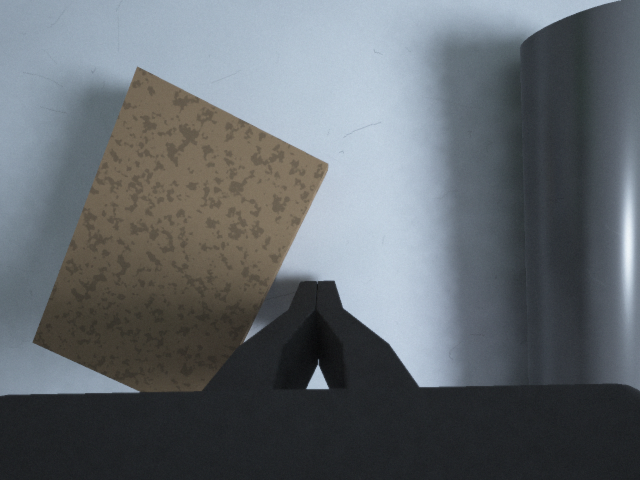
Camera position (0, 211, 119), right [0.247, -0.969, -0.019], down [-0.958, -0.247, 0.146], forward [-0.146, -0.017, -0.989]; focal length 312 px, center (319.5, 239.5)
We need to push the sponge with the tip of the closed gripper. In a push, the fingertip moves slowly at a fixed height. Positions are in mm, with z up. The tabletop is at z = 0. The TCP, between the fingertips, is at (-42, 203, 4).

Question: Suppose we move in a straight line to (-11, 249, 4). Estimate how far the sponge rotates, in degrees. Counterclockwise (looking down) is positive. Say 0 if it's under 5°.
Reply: 30

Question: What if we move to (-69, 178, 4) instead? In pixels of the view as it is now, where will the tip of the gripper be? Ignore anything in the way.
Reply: (363, 383)

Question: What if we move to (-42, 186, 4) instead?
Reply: (361, 317)
